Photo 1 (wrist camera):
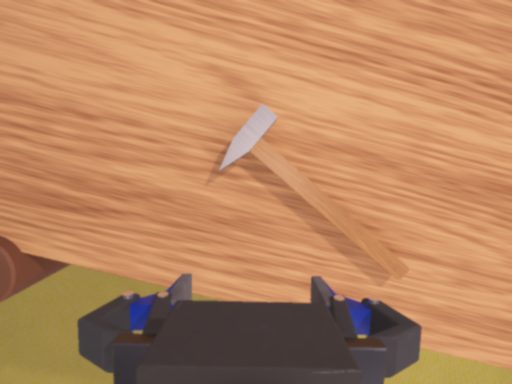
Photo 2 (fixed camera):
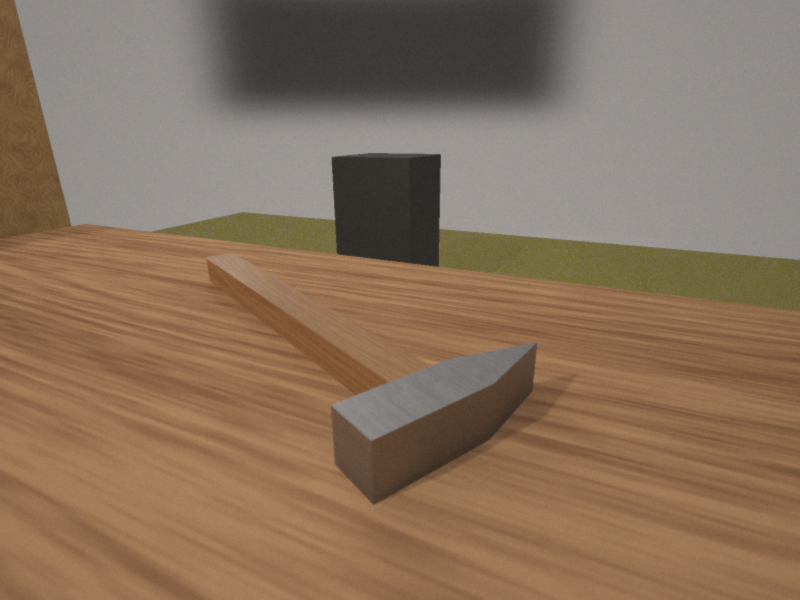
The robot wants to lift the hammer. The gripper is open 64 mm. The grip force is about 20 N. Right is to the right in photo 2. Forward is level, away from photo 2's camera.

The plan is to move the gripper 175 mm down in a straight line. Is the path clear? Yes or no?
Yes
